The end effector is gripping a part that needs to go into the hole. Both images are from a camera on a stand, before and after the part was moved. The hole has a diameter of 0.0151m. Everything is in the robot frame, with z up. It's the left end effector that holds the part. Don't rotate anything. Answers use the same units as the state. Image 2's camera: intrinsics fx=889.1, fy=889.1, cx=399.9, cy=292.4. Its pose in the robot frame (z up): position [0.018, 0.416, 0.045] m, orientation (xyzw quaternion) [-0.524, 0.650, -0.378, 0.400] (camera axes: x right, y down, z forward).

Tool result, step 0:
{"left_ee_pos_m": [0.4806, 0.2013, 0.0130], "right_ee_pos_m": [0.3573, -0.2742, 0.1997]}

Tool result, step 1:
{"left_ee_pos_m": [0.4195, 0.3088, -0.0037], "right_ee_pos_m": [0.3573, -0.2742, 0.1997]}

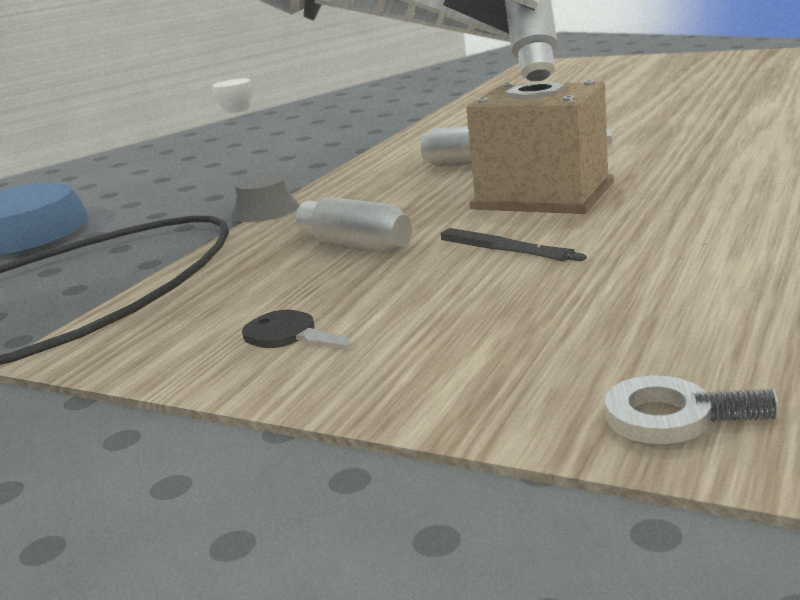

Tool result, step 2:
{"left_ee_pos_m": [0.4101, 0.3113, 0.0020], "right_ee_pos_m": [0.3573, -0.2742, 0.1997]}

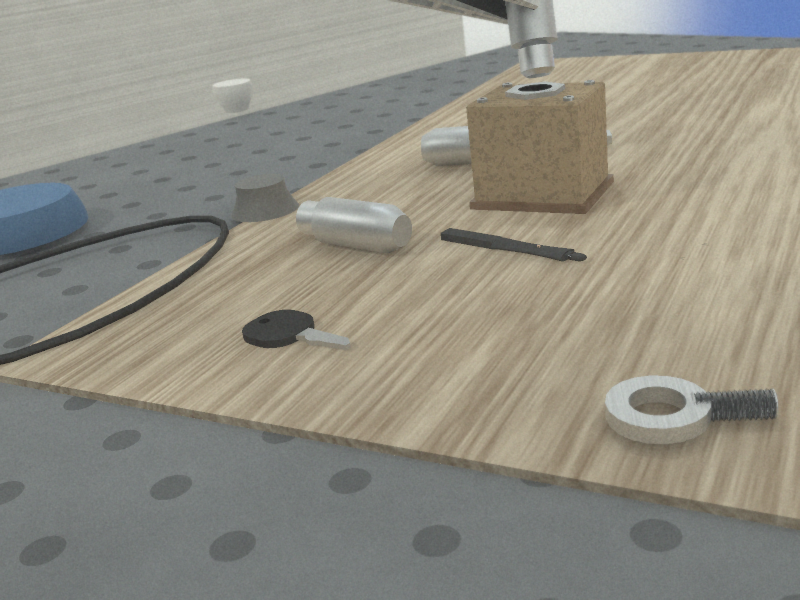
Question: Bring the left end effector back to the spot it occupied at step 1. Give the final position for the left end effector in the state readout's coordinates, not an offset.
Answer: [0.4195, 0.3088, -0.0037]
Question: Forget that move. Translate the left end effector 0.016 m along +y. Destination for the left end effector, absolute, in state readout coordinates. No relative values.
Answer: [0.4101, 0.3273, 0.0020]
